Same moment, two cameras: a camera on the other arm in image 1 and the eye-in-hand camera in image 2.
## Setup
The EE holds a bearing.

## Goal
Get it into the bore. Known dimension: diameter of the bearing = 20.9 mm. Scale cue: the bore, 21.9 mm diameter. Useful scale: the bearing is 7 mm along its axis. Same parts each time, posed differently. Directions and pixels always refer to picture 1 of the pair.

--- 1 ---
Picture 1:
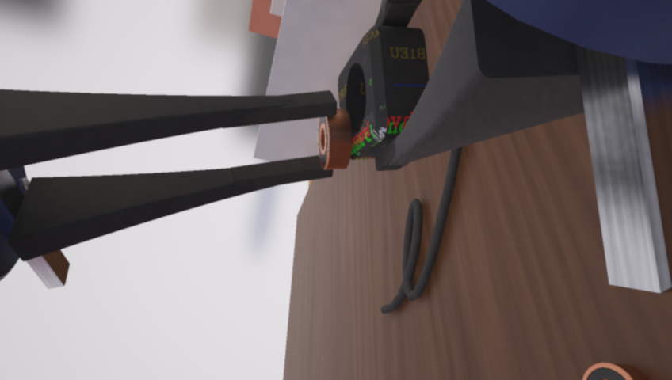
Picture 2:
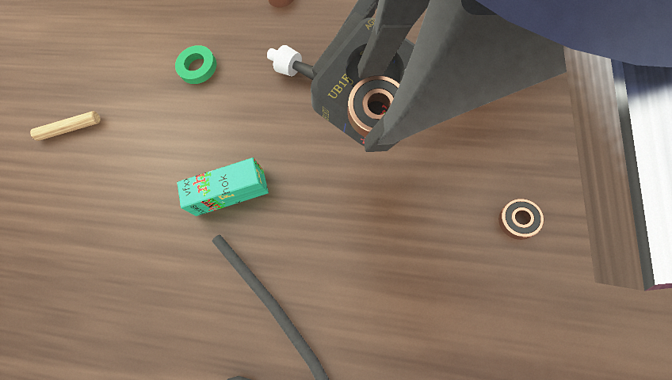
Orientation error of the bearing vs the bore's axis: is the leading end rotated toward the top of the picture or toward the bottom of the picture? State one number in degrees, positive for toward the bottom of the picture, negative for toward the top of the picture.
1

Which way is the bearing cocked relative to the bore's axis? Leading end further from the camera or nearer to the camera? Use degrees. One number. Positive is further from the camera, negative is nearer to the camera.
-2

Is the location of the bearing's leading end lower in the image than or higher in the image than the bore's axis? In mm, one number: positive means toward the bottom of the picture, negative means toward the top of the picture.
13.2

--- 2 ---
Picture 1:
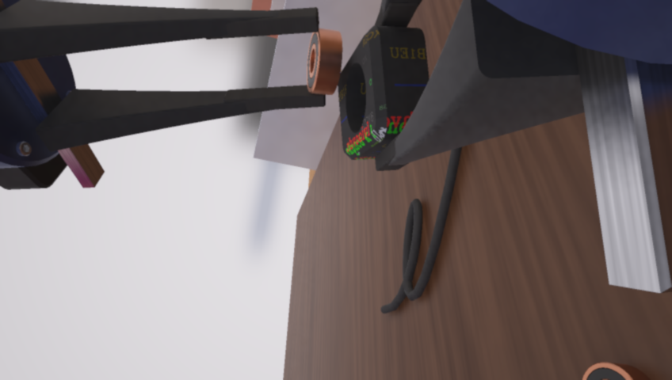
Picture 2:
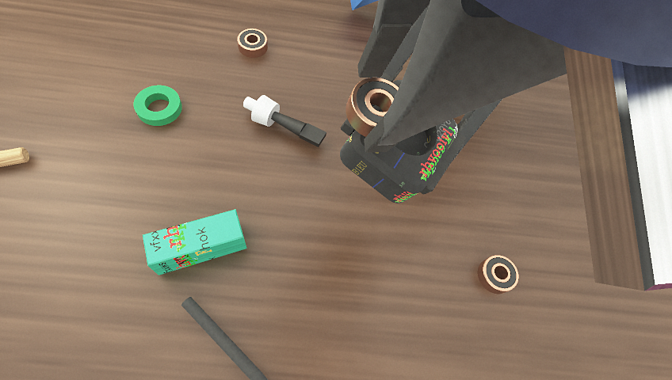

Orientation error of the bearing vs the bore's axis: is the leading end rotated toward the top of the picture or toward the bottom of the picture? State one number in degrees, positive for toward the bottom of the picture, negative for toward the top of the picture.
5

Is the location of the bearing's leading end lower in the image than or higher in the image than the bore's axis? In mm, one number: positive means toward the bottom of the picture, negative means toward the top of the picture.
-10.9

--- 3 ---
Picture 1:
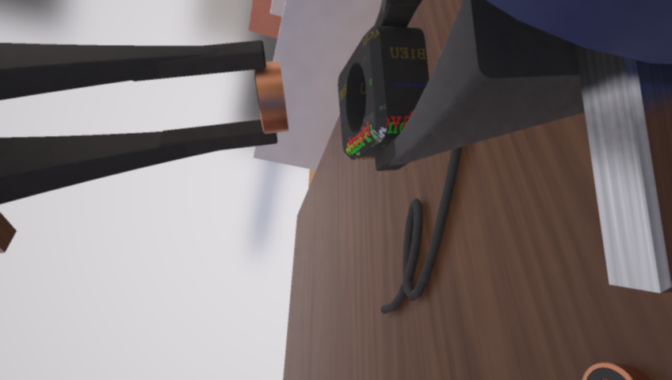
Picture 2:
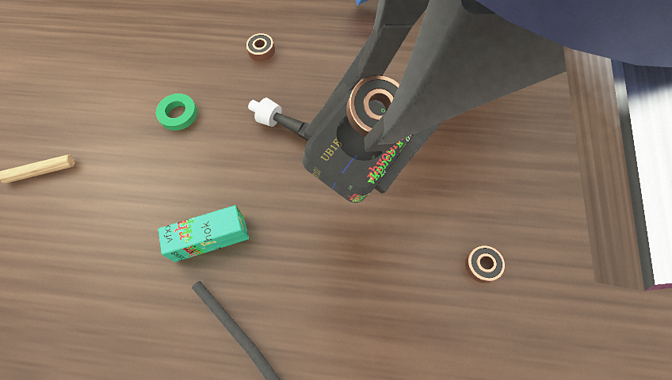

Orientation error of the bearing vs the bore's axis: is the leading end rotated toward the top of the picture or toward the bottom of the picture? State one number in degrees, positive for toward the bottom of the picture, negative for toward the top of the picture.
-6

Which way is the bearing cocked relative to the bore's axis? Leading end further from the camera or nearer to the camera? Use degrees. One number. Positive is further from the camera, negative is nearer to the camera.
-6

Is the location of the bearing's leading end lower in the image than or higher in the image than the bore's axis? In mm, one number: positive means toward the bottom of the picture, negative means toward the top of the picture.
-0.5

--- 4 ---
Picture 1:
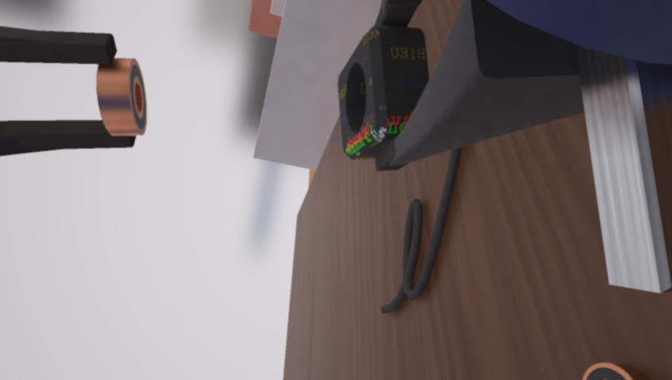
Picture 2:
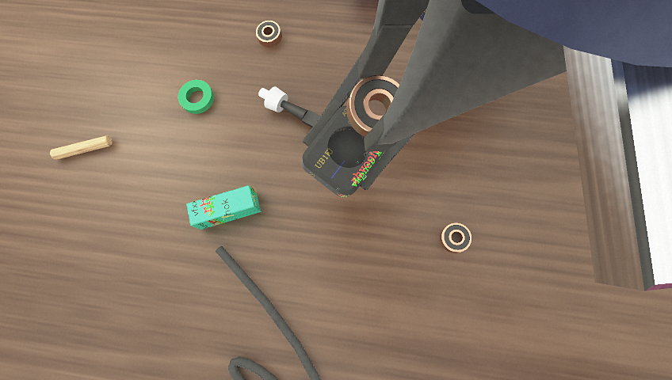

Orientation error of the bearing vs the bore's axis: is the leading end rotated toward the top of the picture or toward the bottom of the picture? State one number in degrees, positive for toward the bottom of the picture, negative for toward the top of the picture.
0

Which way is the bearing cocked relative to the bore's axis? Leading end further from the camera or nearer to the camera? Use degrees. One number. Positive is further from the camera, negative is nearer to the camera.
0

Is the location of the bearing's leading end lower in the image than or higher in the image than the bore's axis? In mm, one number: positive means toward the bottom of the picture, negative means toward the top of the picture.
0.0
